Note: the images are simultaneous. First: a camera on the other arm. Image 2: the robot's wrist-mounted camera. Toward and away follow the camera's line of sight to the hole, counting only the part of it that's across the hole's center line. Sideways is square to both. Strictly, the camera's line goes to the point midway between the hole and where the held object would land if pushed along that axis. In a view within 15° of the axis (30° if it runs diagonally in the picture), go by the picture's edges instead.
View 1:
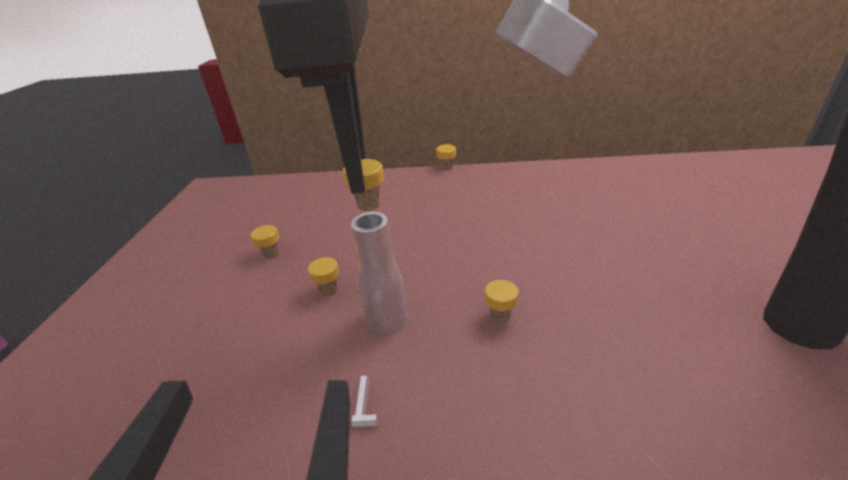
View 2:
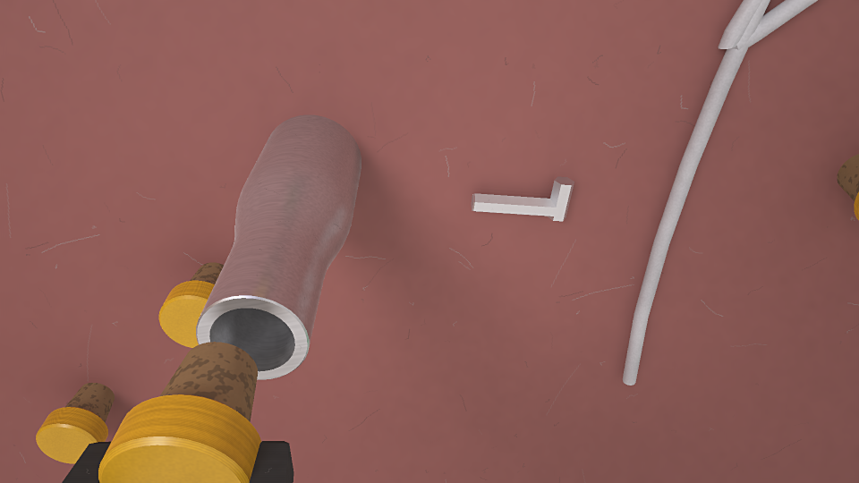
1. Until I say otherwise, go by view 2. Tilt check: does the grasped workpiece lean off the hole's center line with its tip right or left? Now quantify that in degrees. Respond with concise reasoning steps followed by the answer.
Tip at [221, 369]
20 mm back along its center line: [192, 442]
If it were straight, that would be at [193, 442]
The difference has a component of 0.3 px left
At about 5.3 px/mm, that's 0.3 / 5.3 = 0.1 mm
Its tail end leans asin(0.1 / 20) = 0° that way
Answer: 0 degrees
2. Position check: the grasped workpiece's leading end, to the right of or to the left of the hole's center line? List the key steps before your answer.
Tip at [221, 369], hole at [252, 340]
Gap along the axis ≈ 10.7 mm
Pushed straight in, it lands at [233, 337]
Its miss has a component of 19.4 px left
Scale that way ≈ 4.3 px/mm
Offset = 19.4 / 4.3 = 4.5 mm
Answer: left
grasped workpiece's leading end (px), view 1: [368, 205]
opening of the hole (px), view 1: [369, 221]
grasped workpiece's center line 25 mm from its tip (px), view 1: [363, 174]
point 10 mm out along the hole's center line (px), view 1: [367, 209]
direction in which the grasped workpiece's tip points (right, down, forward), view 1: [0.08, 0.82, 0.57]
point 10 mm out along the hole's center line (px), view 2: [242, 370]
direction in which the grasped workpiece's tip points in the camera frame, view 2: [-0.02, -0.54, 0.84]
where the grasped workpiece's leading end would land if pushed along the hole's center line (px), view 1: [371, 217]
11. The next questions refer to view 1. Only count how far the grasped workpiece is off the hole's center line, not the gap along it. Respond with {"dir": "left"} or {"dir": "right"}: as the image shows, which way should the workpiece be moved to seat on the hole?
{"dir": "left"}
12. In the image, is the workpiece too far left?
No
